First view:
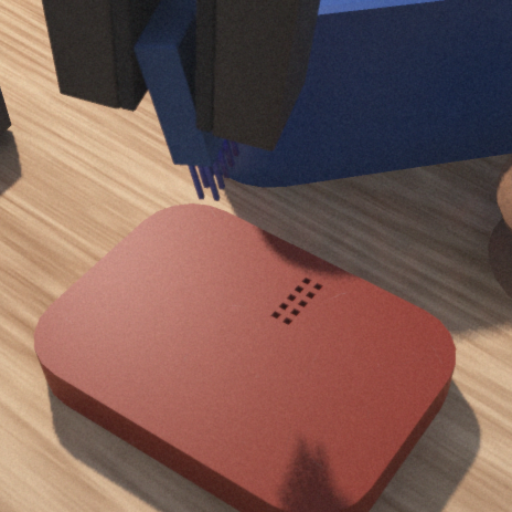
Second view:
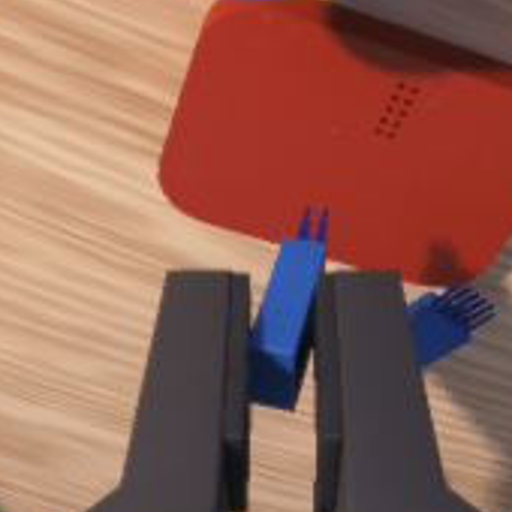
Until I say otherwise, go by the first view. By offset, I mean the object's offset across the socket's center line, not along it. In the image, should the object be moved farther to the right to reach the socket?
Yes

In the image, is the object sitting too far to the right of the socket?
No

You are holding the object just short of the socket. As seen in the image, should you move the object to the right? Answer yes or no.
Yes

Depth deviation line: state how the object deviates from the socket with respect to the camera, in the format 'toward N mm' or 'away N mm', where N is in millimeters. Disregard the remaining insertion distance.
away 0.9 mm

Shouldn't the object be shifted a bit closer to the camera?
Yes

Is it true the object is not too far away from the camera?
No

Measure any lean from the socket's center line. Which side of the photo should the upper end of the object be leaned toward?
The right.

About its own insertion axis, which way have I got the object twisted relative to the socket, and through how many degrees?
Counterclockwise, through 18 degrees.

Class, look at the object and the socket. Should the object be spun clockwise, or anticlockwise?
clockwise

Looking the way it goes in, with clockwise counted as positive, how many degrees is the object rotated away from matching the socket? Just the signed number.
-18
